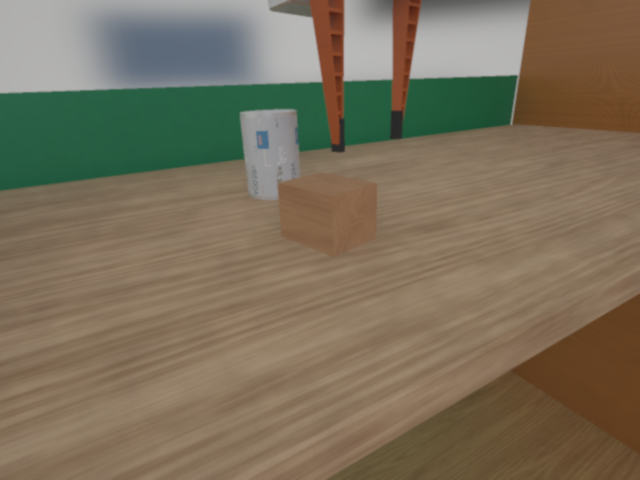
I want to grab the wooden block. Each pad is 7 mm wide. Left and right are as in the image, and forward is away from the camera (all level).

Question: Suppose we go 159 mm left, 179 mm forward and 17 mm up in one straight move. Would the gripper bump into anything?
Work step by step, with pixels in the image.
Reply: Path of the gripper's tip: [369, 144] to [230, 115]
Height above the table: 90 mm to 107 mm
After 169 mm, a finger hits the can at [285, 112].
Answer: Yes.
